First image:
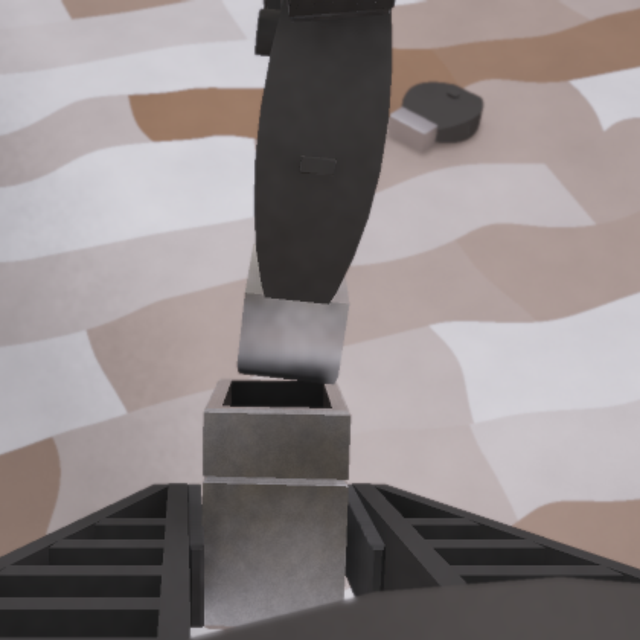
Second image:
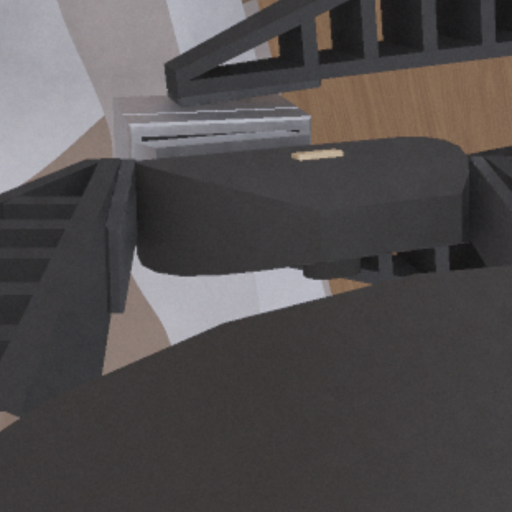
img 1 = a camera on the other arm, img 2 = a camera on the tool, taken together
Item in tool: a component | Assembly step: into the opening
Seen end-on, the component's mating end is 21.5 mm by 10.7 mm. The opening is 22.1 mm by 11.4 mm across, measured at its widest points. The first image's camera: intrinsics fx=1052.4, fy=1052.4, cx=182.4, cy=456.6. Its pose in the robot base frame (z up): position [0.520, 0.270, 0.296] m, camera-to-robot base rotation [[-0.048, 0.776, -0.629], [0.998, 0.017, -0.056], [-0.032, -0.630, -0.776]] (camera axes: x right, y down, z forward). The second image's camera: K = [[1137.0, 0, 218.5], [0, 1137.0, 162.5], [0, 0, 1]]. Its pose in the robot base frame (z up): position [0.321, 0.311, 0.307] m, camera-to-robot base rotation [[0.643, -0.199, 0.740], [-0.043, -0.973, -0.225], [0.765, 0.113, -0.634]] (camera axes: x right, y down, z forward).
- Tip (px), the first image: (287, 348)
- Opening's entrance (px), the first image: (277, 392)
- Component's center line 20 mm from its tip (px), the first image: (310, 171)
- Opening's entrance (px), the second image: (221, 173)
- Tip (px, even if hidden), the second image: (208, 174)
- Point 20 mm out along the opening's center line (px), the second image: (251, 209)
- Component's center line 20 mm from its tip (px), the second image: (275, 193)
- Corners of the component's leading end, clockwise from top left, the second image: (135, 143), (275, 131), (277, 204), (138, 220)
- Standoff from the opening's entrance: 5 mm
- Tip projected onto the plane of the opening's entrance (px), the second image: (202, 167)
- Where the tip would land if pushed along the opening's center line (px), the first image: (286, 389)

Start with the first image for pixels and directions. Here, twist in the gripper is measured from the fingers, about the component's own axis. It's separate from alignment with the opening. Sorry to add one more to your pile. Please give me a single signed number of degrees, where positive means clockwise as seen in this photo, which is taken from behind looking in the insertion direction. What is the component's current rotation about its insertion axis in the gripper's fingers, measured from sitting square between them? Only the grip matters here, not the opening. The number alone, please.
-2

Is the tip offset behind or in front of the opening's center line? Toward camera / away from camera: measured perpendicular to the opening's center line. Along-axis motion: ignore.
Behind

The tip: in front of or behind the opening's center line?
Behind

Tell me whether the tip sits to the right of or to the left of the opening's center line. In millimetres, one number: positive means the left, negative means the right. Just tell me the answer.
-1

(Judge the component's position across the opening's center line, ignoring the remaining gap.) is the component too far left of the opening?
no

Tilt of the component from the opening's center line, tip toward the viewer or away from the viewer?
Away

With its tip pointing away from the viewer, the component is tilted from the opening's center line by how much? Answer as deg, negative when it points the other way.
14

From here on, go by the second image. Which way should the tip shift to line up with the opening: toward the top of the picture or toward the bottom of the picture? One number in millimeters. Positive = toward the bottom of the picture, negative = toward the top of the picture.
1
